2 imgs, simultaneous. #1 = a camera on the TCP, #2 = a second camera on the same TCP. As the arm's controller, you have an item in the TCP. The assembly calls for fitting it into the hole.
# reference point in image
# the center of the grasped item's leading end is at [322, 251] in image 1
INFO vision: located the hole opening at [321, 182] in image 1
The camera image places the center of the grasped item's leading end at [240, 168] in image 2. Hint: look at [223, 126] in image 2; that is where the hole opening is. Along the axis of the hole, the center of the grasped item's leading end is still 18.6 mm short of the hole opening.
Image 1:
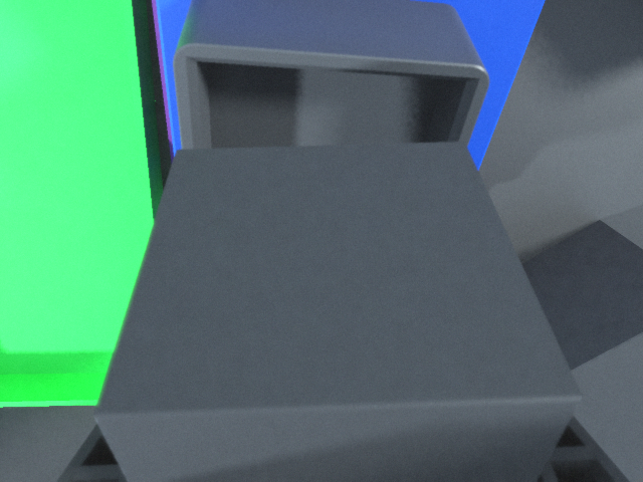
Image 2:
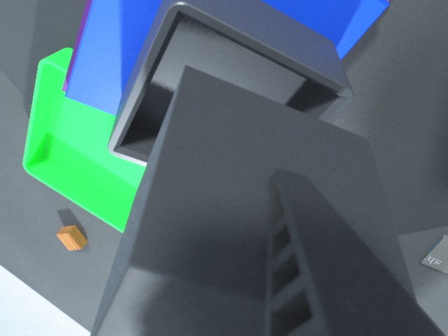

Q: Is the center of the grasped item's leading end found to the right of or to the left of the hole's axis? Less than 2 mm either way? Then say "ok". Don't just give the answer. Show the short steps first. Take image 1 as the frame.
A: Leading end at [322, 251], hole at [321, 182]
Gap along the axis ≈ 18.6 mm
Pushed straight in, it lands at [319, 200]
Its miss has a component of 3.1 px to the left
Scale that way ≈ 3.8 px/mm
Offset = 3.1 / 3.8 = 0.8 mm
Final answer: ok

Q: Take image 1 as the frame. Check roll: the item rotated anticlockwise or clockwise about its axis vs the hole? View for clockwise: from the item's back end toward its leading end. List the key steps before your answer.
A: Across its leading end, its midline runs from [199, 255] to [444, 247]
Matched to the hole, that would run from [197, 245] to [441, 257]
So it's rolled about 6° anticlockwise
Final answer: Anticlockwise

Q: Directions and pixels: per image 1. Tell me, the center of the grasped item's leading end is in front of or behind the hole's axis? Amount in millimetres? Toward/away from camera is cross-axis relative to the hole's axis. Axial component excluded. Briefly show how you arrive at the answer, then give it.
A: Image 1: leading end at [322, 251], hole at [321, 182]
Image 2: leading end at [240, 168], hole at [223, 126]
Let g be the gap along the axis, d the offset away from image 1's camera, and s the offset to the right in image 1
s ≈ -0.8 mm
In image 1 it looks 16.8 mm out along the axis: 0.64 g + 0.77 d = 16.8
In image 2 it looks 5.6 mm across the axis (right is positive): 0.93 d + 0.36 s = 5.6
Solving: g = 18.6 mm, d = 6.3 mm
Final answer: Behind, 6.3 mm

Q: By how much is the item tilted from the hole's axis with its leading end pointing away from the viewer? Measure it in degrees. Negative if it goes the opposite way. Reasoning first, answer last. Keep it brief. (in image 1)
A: If it were straight, the item would be seen about 47° from end-on
It's seen about 42° from end-on
Its back end leans 47 - 42 = 5° toward the viewer, so its leading end points away from the viewer
Final answer: +5

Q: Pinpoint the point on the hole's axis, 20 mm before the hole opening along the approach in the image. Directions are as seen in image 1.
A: [325, 237]

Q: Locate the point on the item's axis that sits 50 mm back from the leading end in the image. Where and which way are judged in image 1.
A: [333, 443]

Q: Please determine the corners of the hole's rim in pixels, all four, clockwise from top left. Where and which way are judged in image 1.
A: [195, 65], [468, 85], [410, 263], [209, 255]

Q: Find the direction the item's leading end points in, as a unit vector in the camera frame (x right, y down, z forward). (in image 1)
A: [-0.04, -0.65, 0.76]

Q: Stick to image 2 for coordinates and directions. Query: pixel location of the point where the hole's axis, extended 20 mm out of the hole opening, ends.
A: [223, 165]

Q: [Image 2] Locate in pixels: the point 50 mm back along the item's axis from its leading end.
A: [230, 309]

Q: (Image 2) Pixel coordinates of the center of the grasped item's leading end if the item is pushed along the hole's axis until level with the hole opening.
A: [238, 131]

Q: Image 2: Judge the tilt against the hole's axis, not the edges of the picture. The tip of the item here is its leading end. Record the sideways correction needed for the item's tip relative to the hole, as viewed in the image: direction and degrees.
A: Left, 5°

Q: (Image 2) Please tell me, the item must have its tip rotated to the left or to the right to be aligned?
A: To the left.
